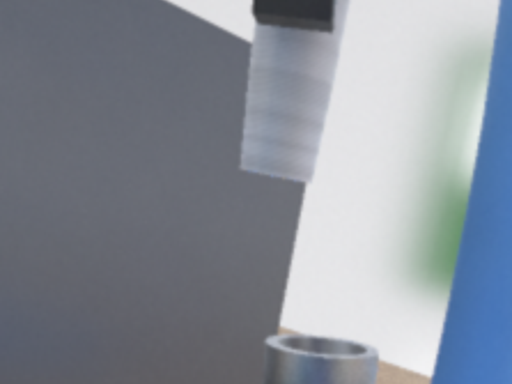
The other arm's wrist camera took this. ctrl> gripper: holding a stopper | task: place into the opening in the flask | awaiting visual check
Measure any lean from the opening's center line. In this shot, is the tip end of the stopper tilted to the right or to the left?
It's tilted to the left.
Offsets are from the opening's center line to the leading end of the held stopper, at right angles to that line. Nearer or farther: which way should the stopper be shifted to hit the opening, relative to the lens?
Nearer
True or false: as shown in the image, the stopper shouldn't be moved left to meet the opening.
True
